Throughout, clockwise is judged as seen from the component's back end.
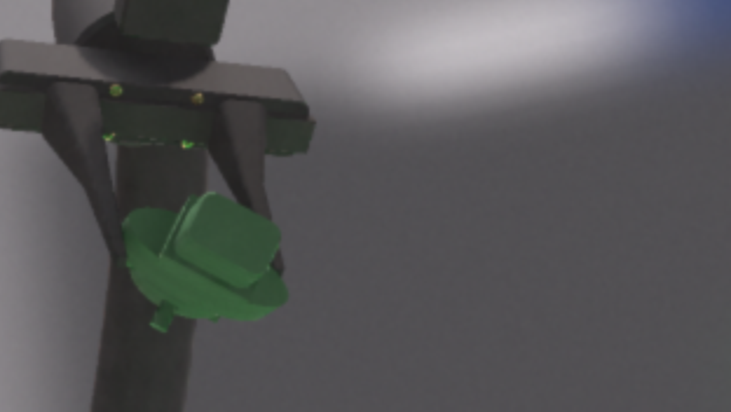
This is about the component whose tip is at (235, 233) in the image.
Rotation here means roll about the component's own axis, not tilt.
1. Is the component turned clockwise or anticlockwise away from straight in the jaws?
Anticlockwise

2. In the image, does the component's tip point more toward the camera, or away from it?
Toward
